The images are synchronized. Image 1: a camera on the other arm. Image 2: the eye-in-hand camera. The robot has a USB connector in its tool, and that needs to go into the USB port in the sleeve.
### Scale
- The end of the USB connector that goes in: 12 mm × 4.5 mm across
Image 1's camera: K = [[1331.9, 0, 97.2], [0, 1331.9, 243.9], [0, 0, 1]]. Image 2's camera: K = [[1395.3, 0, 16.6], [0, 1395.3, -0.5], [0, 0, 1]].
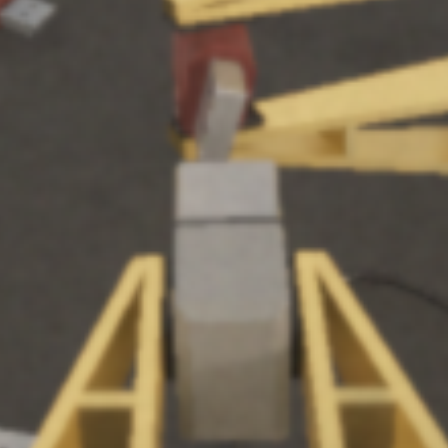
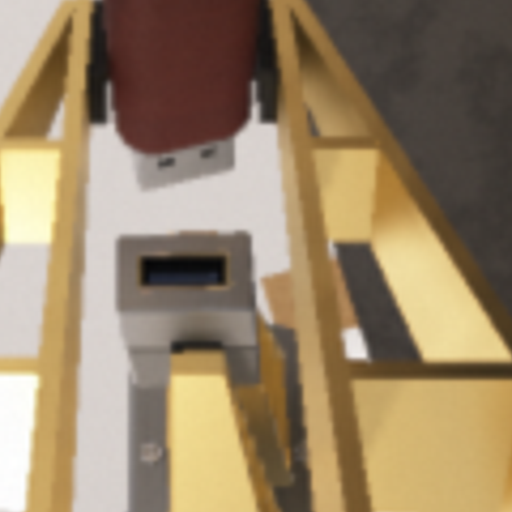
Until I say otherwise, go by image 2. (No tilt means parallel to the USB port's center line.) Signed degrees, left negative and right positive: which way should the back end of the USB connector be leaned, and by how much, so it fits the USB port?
-4°
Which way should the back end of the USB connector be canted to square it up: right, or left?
It should be canted left.
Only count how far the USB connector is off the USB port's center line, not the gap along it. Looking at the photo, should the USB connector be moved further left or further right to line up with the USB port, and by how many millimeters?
Further left, 2.1 mm
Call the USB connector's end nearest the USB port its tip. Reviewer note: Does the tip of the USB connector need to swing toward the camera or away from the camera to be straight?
The tip needs to swing 2° away from the camera.
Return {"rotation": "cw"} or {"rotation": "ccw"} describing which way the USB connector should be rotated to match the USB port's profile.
{"rotation": "cw"}
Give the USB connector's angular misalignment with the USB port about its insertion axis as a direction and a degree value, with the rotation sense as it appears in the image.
anticlockwise 15 deg
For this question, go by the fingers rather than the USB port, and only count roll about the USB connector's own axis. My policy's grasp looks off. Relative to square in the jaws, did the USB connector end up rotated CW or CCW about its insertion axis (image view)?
CCW
